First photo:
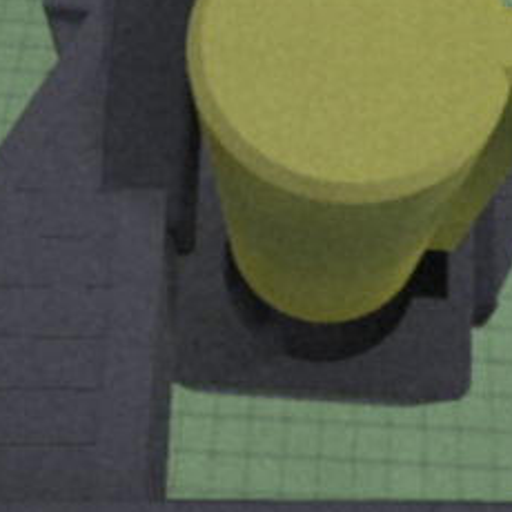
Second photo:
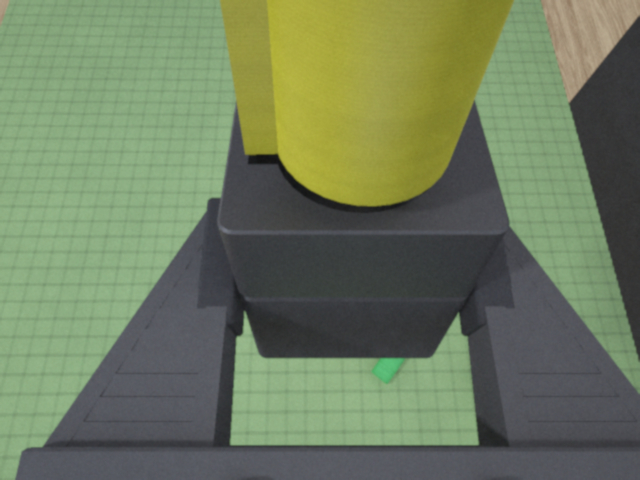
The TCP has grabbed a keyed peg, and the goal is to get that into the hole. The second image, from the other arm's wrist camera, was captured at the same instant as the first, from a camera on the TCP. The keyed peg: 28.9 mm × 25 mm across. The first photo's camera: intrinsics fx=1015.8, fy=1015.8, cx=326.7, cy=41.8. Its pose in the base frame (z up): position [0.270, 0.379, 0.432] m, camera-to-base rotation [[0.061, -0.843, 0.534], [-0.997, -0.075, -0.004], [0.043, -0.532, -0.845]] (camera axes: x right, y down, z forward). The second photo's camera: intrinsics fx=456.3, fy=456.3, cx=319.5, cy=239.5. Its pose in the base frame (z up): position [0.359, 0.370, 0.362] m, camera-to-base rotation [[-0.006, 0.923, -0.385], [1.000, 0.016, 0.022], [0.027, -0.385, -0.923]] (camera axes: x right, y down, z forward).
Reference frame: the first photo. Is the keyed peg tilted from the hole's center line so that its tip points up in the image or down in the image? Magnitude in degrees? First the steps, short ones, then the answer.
Tip at [325, 225]
50 mm back along its center line: [344, 90]
If it were straight, that would be at [358, 115]
The difference has a component of 25.6 px up in the image
At about 11.25 px/mm, that's 25.6 / 11.25 = 2.3 mm
Its rear end leans asin(2.3 / 50) = 3° that way, so its tip points down in the image
Final answer: down, 3°
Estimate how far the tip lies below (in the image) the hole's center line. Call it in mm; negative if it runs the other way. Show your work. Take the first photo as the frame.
Tip at [325, 225], hole at [321, 260]
Gap along the axis ≈ 4.9 mm
Pushed straight in, it lands at [323, 232]
Its miss has a component of 28.1 px up in the image
Scale that way ≈ 7.48 px/mm
Offset = 28.1 / 7.48 = 3.8 mm
Final answer: -3.8
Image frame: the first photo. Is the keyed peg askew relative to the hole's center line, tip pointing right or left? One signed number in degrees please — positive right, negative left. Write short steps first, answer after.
Tip at [325, 225]
50 mm back along its center line: [344, 90]
If it were straight, that would be at [358, 115]
The difference has a component of 14.2 px left
At about 11.73 px/mm, that's 14.2 / 11.73 = 1.2 mm
Its rear end leans asin(1.2 / 50) = 1° that way, so its tip points right
Final answer: +1
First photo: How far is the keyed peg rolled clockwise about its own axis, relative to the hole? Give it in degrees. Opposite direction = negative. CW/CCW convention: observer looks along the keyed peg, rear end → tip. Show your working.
Across its tip, its midline runs from [223, 224] to [426, 226]
Matched to the hole, that would run from [224, 218] to [426, 232]
So it's rolled about 3° counterclockwise
Final answer: -3
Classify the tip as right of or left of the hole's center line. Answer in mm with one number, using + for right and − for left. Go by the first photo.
+0.3
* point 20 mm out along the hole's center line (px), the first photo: [330, 233]
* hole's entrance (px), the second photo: [358, 146]
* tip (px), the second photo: [362, 140]
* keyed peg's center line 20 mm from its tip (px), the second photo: [382, 6]
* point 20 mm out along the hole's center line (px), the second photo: [370, 25]
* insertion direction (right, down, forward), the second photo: [0.00, 0.56, 0.83]
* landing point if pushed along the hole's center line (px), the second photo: [359, 164]
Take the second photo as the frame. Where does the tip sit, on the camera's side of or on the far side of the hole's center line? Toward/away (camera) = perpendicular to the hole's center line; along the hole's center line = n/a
camera's side
